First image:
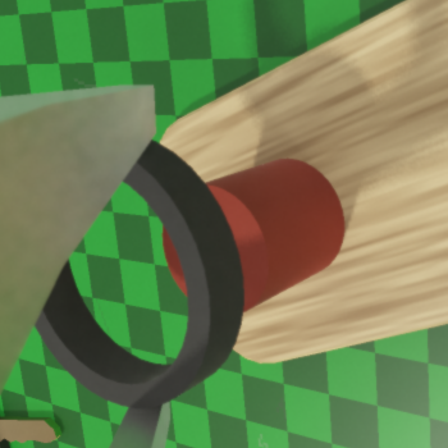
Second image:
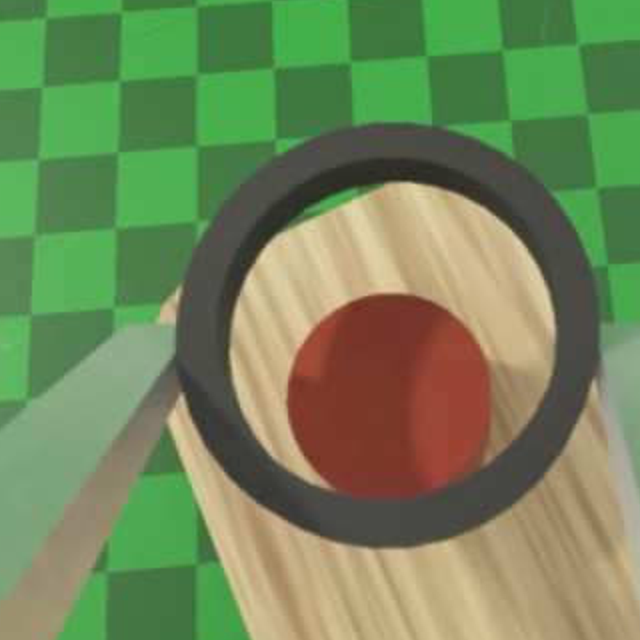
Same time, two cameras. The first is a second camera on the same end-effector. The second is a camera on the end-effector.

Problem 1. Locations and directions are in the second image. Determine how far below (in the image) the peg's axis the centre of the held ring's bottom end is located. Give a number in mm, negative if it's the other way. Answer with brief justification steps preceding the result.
Leading end at (393, 336), peg at (388, 393)
Gap along the axis ≈ 14.0 mm
Pushed straight on, it lands at (400, 363)
Its miss has a component of 30.3 px up in the image
Scale that way ≈ 8.77 px/mm
Offset = 30.3 / 8.77 = 3.5 mm
Answer: -3.5

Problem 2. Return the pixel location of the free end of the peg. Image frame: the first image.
(213, 251)

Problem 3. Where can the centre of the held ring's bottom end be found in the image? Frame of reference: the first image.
(140, 263)

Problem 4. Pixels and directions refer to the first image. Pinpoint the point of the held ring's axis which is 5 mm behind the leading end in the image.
(117, 273)

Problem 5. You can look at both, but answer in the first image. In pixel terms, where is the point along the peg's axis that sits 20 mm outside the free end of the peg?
(129, 287)

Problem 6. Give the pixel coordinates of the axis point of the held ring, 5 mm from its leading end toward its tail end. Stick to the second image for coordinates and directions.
(389, 325)

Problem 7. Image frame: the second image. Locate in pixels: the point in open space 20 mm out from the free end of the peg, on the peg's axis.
(376, 357)

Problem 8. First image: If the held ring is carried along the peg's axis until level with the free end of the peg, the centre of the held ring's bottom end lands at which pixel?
(197, 241)

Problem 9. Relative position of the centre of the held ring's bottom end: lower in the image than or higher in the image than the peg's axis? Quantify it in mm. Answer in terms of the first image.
higher, 2.7 mm

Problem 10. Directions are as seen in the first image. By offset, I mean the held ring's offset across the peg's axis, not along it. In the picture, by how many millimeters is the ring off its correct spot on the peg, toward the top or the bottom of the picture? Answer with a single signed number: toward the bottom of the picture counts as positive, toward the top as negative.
-2.7 mm

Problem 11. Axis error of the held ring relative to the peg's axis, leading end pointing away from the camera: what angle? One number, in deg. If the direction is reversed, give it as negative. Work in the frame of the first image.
0

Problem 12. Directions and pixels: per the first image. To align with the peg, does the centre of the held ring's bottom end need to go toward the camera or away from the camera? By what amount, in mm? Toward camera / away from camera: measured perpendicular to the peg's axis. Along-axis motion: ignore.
toward, 2.5 mm

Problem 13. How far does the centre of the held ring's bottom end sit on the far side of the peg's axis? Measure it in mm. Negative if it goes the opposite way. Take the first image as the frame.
2.5
